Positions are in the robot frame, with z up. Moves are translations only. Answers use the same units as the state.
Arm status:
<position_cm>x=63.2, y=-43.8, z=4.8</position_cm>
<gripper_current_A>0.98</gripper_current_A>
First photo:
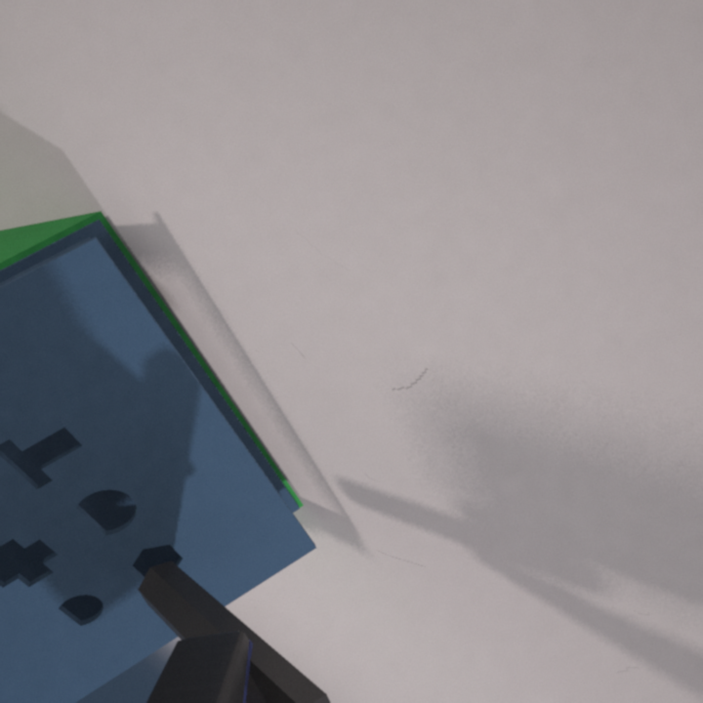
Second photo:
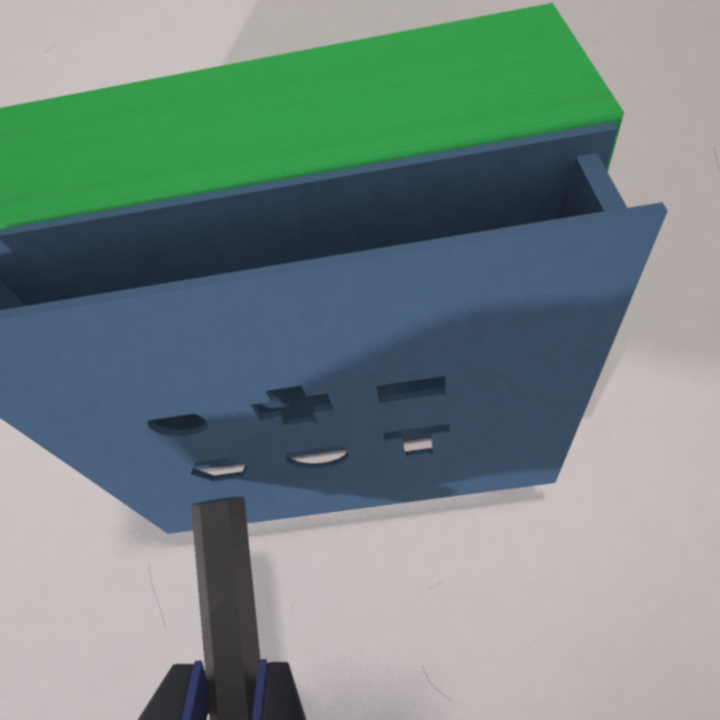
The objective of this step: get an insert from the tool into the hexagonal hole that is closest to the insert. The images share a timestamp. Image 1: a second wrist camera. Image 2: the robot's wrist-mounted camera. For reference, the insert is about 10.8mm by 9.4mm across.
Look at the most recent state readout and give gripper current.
0.98 A
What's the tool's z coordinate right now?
4.8
